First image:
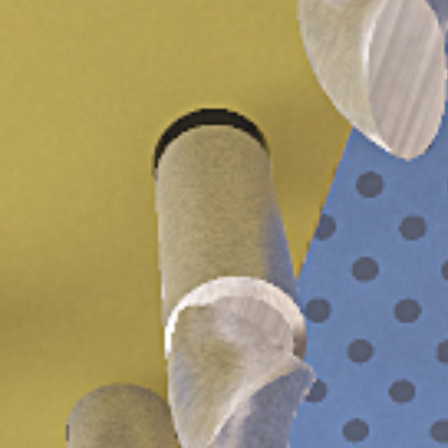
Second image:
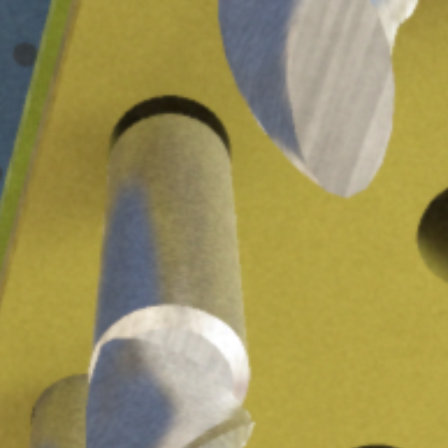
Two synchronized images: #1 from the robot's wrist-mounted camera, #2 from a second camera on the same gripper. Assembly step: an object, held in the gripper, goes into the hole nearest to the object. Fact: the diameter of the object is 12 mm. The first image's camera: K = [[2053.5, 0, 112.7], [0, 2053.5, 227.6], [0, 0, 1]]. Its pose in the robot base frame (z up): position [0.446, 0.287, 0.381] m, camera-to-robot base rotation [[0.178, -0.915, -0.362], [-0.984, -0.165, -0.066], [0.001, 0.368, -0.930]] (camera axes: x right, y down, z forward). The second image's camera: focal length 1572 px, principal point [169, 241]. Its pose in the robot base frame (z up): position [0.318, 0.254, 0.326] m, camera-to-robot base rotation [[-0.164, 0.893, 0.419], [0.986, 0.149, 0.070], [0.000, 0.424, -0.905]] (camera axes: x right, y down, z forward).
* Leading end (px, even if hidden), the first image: [213, 176]
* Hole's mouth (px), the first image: [212, 164]
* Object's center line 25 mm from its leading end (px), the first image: [226, 269]
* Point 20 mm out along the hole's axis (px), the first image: [221, 235]
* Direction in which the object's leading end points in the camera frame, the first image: [0.00, -0.37, 0.93]
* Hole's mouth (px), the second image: [169, 153]
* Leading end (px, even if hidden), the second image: [169, 166]
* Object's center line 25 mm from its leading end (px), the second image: [169, 281]
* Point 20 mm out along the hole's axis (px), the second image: [169, 237]
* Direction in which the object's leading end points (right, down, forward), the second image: [0.00, -0.43, 0.90]
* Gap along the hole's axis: 3.5 mm
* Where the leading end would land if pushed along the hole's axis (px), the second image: [169, 153]
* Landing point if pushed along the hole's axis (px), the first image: [212, 164]
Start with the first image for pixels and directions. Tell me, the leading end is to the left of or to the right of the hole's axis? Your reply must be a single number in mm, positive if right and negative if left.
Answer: 0.0
